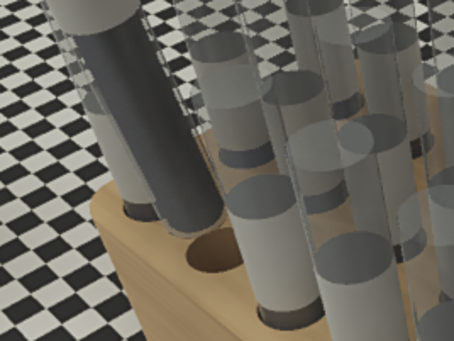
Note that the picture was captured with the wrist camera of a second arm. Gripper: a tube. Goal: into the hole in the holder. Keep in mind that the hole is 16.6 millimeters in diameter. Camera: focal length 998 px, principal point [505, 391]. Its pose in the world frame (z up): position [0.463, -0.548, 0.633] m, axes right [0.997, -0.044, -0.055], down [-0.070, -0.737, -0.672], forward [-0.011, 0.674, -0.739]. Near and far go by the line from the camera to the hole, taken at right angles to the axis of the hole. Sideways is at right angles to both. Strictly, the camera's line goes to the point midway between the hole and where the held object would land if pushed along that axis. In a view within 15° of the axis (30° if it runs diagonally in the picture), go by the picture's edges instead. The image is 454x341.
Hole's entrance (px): [221, 249]
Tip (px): [198, 218]
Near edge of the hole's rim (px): [228, 270]
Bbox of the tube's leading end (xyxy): [169, 198, 228, 238]
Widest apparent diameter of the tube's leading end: 63 px
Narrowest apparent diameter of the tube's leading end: 36 px
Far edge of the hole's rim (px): [214, 229]
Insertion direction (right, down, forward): [0.06, 0.67, 0.74]
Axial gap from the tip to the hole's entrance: 14.6 mm
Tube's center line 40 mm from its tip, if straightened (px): [139, 49]
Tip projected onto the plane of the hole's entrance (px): [216, 269]
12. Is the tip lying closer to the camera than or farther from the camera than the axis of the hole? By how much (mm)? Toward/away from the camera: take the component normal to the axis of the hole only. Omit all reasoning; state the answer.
Closer, 6.6 mm
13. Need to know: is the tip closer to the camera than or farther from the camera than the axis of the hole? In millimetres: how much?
Closer, 6.6 mm
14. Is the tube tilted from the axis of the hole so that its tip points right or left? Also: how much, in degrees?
Right, 5°
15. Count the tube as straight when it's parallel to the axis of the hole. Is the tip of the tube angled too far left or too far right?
Too far right
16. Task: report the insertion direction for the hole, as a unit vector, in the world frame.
[0.00, 0.00, -1.00]
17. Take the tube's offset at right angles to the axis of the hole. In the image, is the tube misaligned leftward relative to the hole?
Yes
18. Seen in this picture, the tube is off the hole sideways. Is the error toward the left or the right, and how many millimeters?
Toward the left, 2.4 mm
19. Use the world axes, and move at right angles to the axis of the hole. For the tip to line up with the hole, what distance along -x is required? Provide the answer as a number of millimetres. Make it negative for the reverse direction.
0.0
